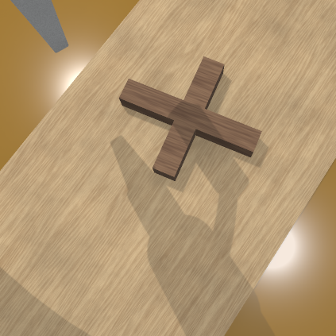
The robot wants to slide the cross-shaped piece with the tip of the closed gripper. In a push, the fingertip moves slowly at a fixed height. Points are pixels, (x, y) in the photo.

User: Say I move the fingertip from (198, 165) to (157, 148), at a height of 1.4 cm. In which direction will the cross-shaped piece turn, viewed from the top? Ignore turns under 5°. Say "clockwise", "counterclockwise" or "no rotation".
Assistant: clockwise
